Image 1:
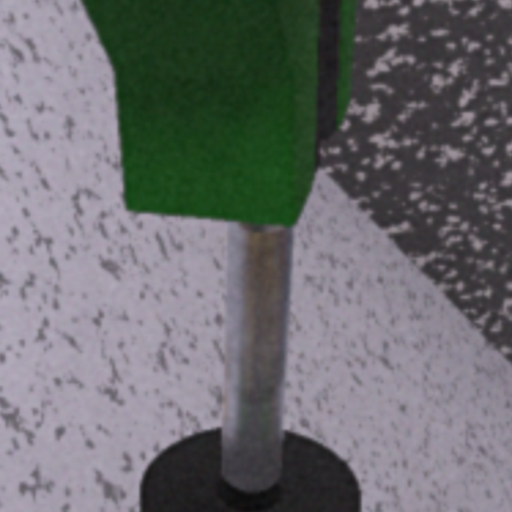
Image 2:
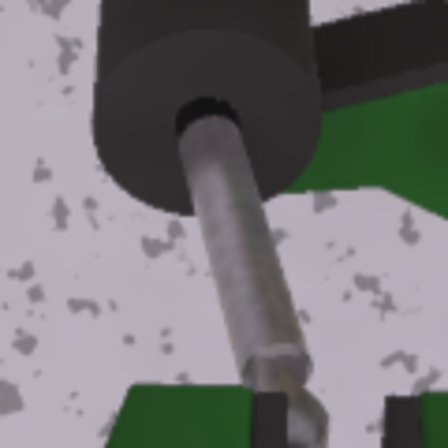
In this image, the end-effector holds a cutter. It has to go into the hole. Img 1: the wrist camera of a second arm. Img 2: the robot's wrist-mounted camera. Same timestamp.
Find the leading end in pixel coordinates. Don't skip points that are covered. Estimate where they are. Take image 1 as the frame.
(250, 473)
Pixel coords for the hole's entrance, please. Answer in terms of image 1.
(250, 490)
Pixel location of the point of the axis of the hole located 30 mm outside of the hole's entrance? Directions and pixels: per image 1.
(258, 132)
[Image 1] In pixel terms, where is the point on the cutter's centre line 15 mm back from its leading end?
(257, 321)
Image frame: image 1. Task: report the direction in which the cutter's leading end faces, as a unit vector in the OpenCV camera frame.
[-0.01, 0.85, 0.52]
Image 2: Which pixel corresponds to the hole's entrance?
(207, 125)
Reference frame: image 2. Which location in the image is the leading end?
(208, 139)
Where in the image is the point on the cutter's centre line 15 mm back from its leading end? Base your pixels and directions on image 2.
(247, 272)
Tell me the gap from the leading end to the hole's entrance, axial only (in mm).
1.6 mm
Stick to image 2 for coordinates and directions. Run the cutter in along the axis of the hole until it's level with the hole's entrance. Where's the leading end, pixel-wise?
(208, 125)
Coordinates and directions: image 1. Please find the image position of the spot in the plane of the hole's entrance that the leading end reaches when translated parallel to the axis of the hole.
(250, 490)
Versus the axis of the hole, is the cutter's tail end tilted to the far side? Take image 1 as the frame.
no
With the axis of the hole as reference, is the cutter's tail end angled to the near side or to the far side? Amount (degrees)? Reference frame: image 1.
near side, 9 degrees
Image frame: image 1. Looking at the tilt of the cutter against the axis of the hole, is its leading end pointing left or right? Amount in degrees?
left, 1 degree
